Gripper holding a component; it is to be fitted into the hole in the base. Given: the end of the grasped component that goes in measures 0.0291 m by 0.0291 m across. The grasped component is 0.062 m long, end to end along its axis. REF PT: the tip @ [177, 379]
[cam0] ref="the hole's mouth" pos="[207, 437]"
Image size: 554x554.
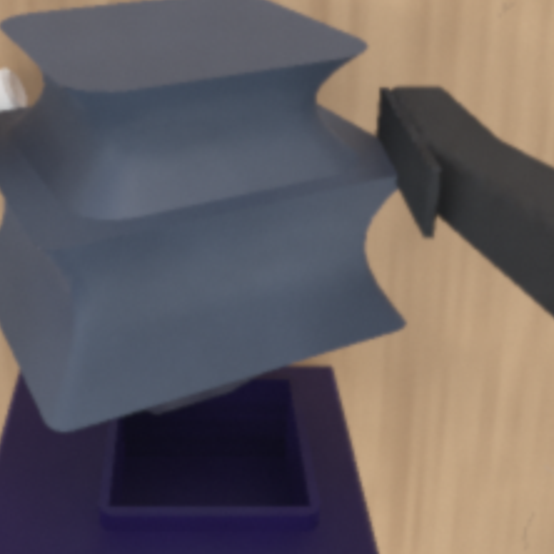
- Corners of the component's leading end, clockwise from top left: [126, 367], [195, 348], [230, 391], [157, 414]
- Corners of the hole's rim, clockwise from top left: [122, 379], [289, 379], [310, 507], [108, 507]
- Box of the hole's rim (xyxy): [108, 379, 310, 507]
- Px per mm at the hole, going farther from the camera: 4.2
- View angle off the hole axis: 49°
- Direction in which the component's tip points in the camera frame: [0.00, 0.93, 0.37]
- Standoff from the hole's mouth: 6 mm
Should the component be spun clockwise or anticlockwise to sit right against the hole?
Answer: clockwise
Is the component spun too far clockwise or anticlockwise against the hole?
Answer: anticlockwise
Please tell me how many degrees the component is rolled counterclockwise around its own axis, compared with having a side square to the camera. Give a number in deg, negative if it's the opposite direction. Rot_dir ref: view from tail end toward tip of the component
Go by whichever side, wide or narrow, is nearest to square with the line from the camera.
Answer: 24
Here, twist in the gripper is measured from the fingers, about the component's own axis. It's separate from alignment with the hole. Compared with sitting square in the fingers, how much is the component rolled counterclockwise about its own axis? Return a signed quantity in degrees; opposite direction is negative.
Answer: 25
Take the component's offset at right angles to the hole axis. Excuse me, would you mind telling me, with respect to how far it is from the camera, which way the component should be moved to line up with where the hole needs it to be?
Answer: Nearer the camera
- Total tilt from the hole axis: 0°
